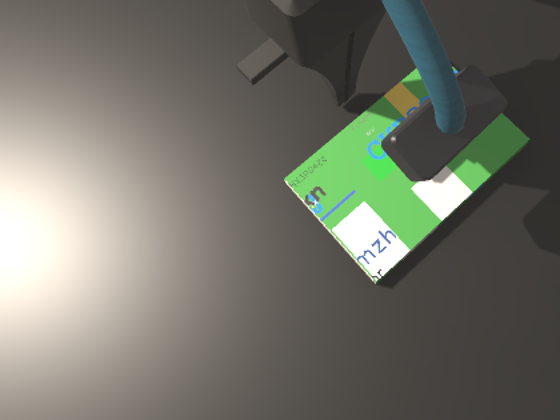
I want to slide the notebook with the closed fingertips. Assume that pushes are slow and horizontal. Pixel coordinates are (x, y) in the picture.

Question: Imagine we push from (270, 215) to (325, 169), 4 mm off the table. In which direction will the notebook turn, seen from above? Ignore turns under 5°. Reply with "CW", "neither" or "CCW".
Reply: CW
